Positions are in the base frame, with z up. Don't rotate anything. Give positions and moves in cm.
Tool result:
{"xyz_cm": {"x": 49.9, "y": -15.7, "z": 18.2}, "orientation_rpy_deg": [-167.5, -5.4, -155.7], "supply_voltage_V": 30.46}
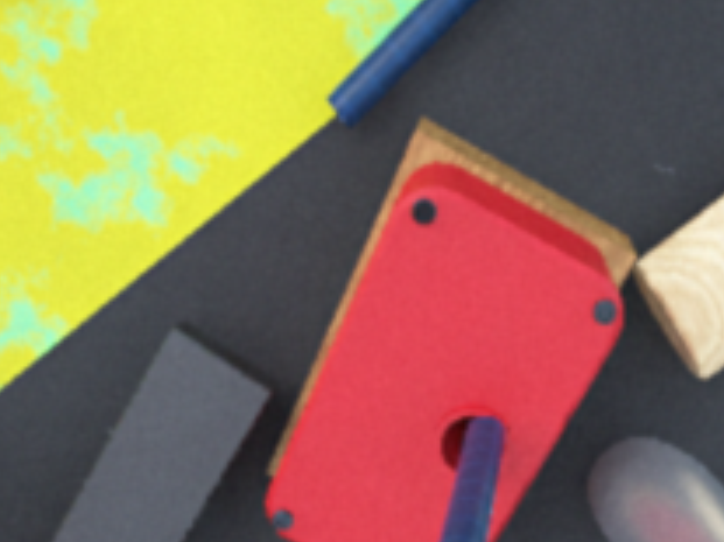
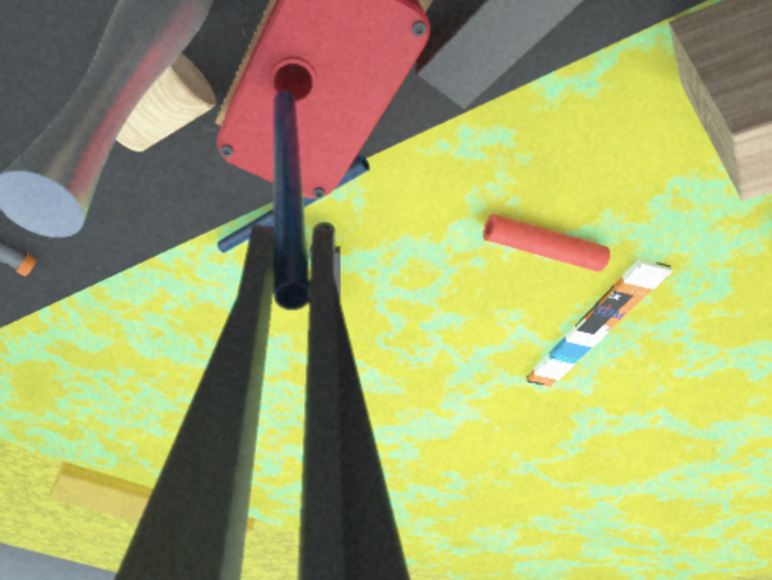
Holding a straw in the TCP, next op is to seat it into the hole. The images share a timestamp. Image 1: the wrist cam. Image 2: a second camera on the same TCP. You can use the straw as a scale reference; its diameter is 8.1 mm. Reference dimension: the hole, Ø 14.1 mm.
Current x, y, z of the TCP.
{"x": 49.9, "y": -15.7, "z": 18.2}
